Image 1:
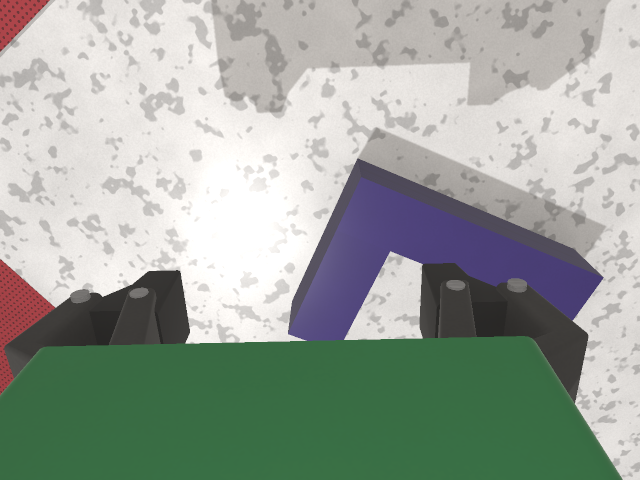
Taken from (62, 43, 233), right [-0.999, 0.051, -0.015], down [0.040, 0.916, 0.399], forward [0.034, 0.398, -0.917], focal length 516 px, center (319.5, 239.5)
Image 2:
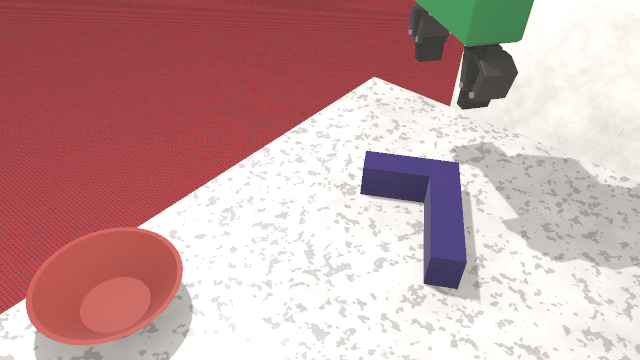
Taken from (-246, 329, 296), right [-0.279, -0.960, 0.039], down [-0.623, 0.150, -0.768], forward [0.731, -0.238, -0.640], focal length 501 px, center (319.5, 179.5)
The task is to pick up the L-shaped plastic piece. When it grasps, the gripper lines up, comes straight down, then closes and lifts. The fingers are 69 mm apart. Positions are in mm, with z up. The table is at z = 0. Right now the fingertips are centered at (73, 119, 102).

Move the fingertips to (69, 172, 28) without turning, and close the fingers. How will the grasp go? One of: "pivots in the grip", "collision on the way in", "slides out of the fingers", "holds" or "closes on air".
holds

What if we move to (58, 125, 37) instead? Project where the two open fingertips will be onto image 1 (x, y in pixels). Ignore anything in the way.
(265, 233) and (432, 228)

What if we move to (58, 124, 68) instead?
(253, 264) and (447, 259)

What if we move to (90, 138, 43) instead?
(190, 271) and (356, 267)

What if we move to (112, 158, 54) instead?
(137, 328) and (304, 324)

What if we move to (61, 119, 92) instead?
(232, 284) and (455, 279)

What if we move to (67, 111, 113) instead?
(191, 297) and (451, 291)

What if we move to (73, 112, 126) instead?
(155, 327) and (438, 321)

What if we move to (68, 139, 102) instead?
(212, 358) and (436, 353)
